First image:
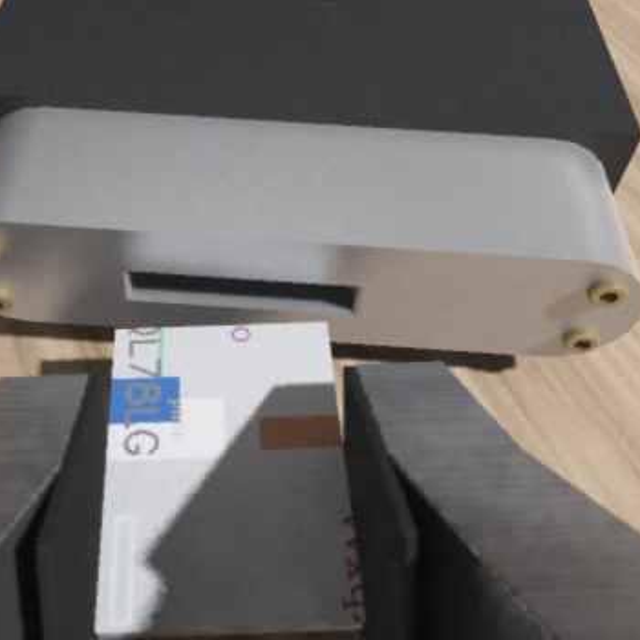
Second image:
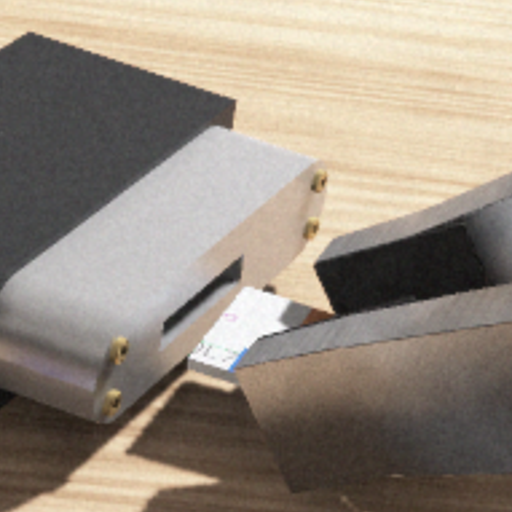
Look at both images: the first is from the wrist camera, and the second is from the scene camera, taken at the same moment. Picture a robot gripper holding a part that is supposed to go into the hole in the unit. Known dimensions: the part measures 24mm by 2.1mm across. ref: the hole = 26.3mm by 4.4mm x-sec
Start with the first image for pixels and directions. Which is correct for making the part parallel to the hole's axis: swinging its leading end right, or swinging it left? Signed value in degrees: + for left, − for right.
-6
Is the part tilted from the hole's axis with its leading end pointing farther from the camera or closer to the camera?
closer
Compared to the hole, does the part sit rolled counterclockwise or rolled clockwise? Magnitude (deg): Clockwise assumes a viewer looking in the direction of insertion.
counterclockwise, 2°
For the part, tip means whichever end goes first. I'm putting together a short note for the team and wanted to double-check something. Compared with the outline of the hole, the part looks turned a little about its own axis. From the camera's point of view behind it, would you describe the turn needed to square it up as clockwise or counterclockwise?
Clockwise
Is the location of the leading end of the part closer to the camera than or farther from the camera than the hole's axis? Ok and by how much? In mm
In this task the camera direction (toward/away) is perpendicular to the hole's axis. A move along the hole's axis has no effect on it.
farther, 2.3 mm
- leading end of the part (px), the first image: (221, 329)
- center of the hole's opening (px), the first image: (242, 293)
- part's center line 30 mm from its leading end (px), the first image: (230, 607)
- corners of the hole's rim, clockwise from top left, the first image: (128, 273), (359, 289), (353, 312), (130, 297)
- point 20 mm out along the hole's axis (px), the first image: (231, 453)
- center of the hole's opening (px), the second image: (203, 301)
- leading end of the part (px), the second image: (215, 326)
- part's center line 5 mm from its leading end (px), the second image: (245, 335)
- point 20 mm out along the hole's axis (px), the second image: (317, 341)
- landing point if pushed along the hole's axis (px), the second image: (194, 318)
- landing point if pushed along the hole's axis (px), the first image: (223, 303)
